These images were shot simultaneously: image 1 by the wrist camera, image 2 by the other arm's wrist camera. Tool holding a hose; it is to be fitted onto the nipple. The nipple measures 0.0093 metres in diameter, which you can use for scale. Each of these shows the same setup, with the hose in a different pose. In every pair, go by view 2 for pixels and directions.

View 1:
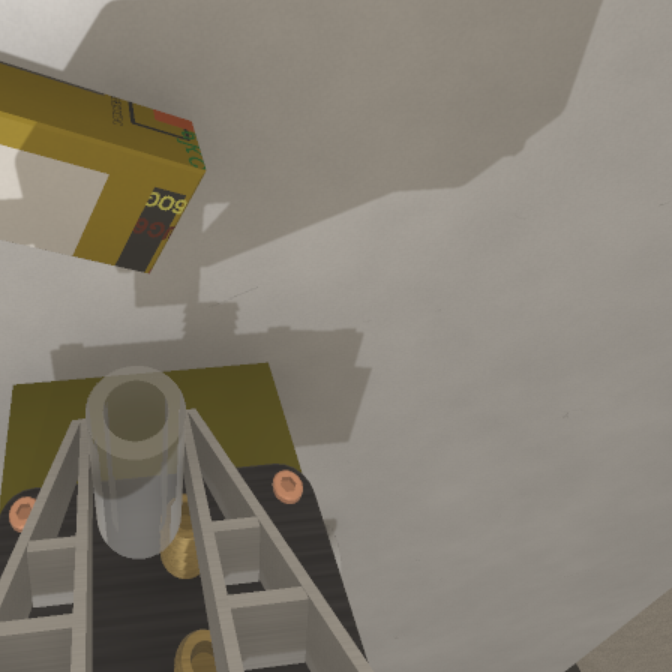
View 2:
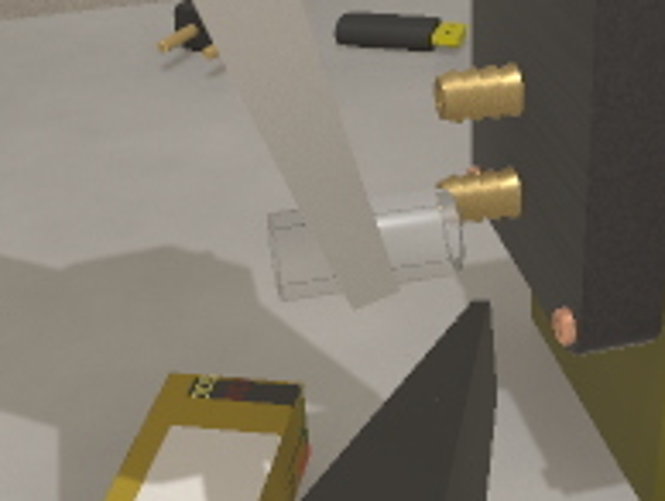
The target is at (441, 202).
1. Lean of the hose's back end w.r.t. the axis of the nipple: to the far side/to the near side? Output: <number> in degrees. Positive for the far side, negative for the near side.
0
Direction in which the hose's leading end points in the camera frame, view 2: [0.95, -0.15, 0.27]

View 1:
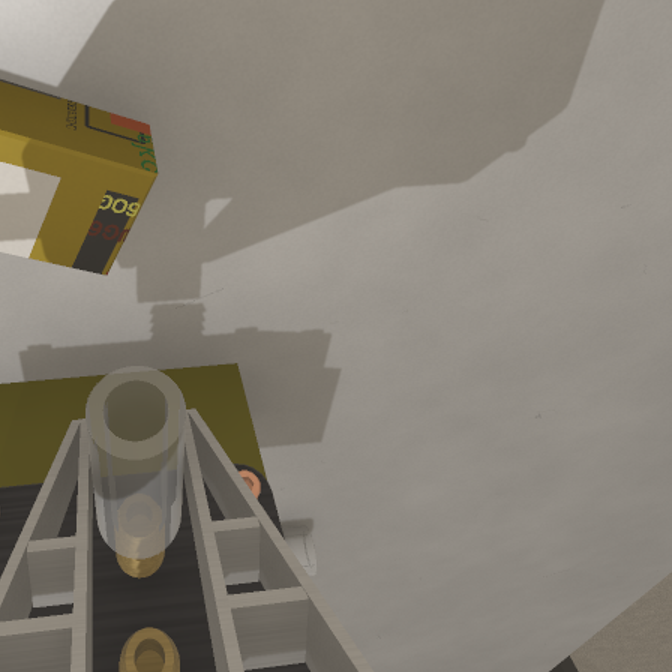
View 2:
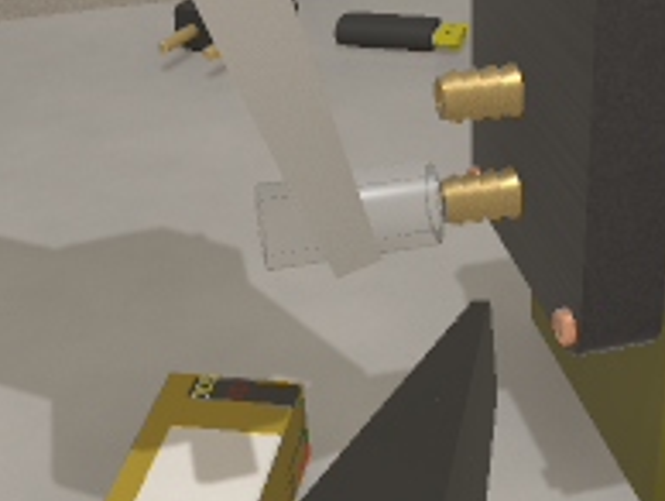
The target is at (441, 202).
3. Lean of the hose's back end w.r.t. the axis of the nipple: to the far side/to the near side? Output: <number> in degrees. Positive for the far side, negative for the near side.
0
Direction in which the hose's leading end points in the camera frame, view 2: [0.95, -0.15, 0.27]
